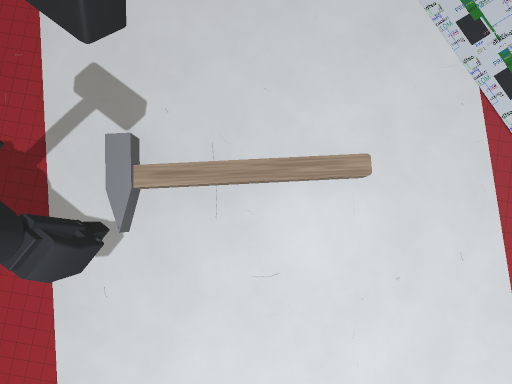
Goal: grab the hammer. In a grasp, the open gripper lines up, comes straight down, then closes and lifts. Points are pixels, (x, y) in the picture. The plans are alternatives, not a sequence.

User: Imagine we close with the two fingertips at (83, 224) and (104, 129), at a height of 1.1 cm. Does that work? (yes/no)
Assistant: no

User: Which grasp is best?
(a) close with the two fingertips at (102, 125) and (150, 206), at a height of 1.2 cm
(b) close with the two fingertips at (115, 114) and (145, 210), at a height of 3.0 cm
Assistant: (a)

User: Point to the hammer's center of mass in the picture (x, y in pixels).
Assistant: (141, 173)

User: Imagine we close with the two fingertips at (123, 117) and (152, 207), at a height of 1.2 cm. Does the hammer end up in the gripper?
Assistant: Yes.

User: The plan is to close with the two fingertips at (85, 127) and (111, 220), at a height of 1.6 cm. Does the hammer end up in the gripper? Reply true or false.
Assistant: false

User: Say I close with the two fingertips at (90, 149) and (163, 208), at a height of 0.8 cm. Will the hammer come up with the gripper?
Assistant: Yes

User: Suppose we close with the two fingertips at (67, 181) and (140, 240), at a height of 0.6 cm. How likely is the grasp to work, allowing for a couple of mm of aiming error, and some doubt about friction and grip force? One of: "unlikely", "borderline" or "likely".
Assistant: borderline

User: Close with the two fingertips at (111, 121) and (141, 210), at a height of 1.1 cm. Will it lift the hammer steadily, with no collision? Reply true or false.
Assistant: true

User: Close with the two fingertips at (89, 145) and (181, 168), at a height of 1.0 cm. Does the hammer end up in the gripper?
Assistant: No
